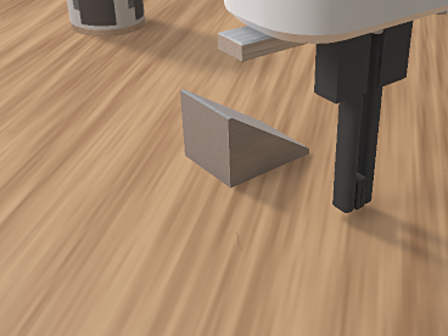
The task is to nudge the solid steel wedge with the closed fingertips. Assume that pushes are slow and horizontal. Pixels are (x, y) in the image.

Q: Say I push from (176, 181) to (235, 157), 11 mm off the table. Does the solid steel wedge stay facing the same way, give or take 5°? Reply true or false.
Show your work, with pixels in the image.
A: In the image, it goes mostly right.
The center of mass is at (235, 137).
The push's line passes below the center of mass.
Pushing right, below the center of mass, turns it counterclockwise.
Answer: false
